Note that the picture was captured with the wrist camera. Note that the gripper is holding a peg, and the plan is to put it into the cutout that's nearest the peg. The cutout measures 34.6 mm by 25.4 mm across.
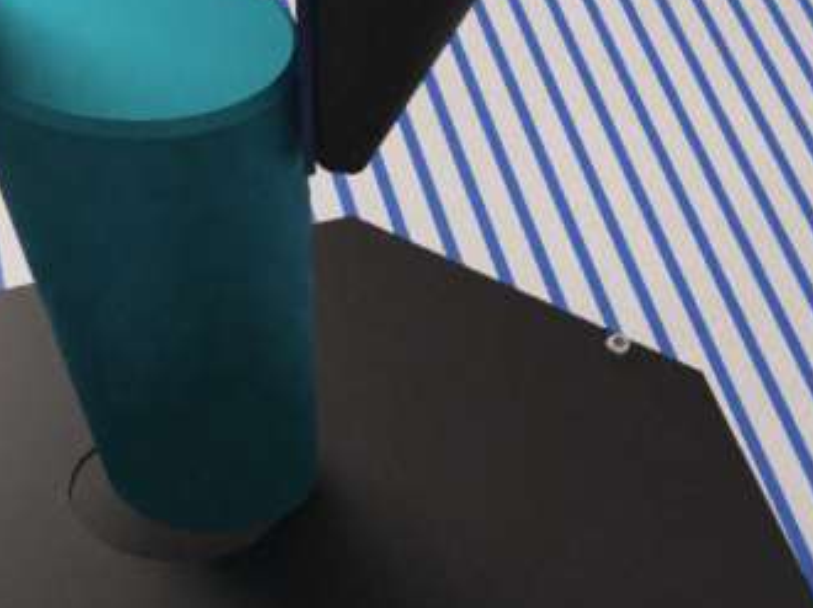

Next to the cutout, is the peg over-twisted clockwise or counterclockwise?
counterclockwise

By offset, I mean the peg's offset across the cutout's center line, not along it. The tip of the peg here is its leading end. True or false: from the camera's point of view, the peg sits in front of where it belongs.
False

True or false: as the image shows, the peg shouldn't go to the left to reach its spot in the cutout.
False

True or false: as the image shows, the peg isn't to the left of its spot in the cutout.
True

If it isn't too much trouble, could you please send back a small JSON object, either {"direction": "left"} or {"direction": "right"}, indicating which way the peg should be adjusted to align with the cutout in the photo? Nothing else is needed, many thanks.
{"direction": "left"}
